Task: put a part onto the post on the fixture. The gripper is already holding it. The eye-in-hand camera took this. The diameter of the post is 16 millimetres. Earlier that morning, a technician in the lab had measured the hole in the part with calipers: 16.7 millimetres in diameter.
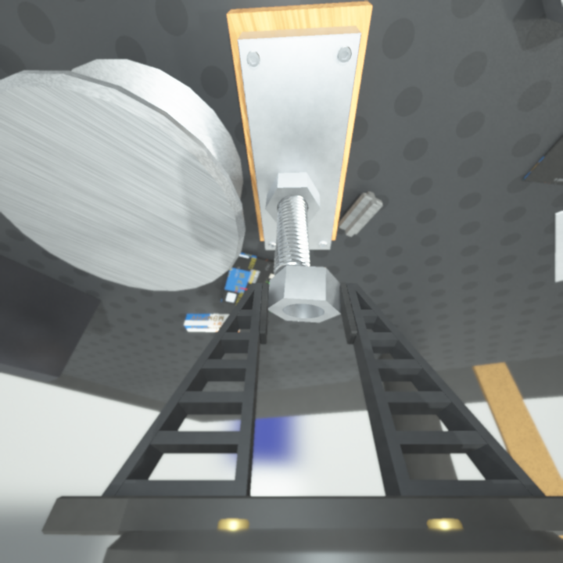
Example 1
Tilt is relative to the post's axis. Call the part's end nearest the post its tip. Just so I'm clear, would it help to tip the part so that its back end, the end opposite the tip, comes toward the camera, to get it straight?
Yes

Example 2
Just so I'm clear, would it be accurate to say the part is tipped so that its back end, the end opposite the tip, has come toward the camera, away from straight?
No

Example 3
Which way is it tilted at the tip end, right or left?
right

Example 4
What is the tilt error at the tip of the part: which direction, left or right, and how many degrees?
Right, 3°

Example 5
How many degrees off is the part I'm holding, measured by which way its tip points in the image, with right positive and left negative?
3°

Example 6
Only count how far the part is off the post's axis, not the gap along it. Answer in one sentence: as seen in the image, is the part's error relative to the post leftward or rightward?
Its error is rightward.

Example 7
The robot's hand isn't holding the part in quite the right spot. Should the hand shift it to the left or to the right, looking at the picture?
It should shift it to the left.
